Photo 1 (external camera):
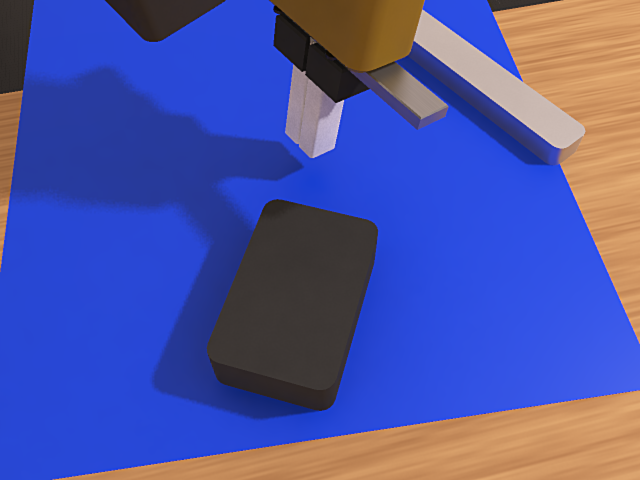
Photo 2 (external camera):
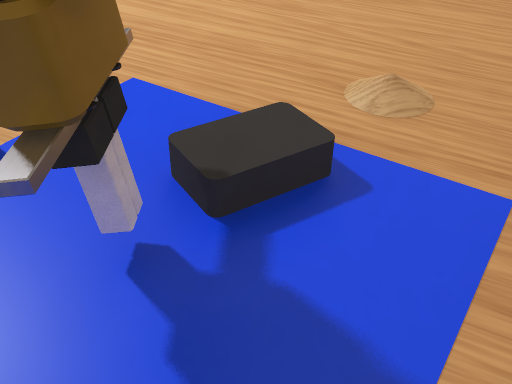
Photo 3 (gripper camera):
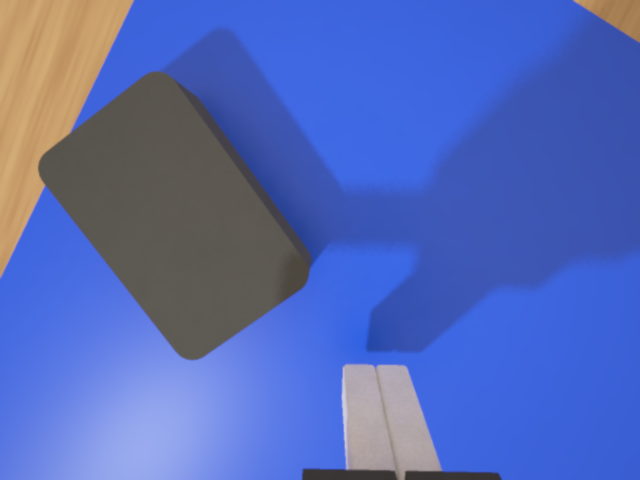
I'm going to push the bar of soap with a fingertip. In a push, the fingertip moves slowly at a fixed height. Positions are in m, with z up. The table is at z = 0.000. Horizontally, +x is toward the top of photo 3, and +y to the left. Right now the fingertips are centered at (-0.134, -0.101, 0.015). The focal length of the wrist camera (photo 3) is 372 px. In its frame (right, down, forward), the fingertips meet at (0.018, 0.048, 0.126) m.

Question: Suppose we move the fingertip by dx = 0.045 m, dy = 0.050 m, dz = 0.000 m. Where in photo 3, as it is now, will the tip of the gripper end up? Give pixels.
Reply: (222, 252)

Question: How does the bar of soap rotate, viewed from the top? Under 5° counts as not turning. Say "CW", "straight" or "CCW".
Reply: straight

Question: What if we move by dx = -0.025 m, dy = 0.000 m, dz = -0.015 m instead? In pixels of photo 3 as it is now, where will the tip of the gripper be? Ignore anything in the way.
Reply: (367, 423)

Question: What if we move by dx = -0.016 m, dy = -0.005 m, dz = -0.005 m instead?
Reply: (384, 416)
